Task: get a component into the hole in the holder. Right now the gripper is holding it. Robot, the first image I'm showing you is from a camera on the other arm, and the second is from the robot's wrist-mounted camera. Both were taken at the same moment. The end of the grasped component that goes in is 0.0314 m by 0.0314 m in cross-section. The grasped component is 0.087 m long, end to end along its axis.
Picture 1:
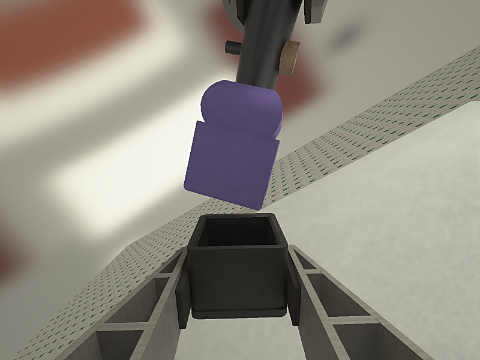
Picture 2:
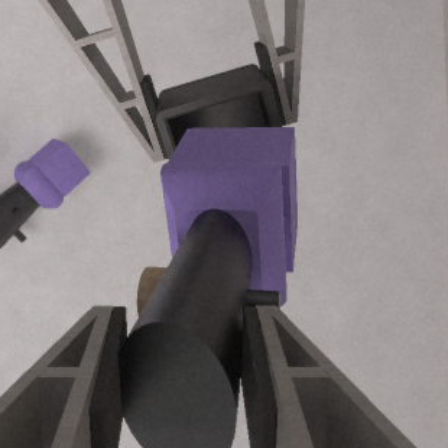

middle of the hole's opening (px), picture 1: (237, 228)
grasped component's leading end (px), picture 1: (229, 192)
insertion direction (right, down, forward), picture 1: [0.02, 0.98, 0.20]
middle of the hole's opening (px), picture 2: (227, 151)
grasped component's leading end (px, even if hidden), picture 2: (244, 173)
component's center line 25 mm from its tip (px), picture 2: (231, 215)
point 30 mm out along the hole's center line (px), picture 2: (236, 187)
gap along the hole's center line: 15.6 mm
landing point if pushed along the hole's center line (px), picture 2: (239, 155)
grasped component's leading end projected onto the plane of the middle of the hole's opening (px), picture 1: (230, 225)
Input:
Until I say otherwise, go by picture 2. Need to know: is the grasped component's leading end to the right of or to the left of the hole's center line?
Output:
right
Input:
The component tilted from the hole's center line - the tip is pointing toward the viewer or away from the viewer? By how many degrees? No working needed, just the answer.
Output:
1° toward
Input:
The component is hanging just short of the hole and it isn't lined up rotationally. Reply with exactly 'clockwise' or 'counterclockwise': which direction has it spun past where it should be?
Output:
clockwise
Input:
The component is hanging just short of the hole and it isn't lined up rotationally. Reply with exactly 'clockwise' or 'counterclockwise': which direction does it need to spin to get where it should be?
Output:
counterclockwise
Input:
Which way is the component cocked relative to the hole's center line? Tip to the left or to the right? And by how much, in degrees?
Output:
15° right
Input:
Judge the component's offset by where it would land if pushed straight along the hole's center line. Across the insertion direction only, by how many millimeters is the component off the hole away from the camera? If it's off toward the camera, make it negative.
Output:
+2.7 mm
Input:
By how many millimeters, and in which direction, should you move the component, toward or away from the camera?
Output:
2.7 mm toward the camera
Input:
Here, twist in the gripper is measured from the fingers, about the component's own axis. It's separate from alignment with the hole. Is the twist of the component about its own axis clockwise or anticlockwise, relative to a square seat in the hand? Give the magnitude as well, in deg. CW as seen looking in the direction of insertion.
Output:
6° anticlockwise
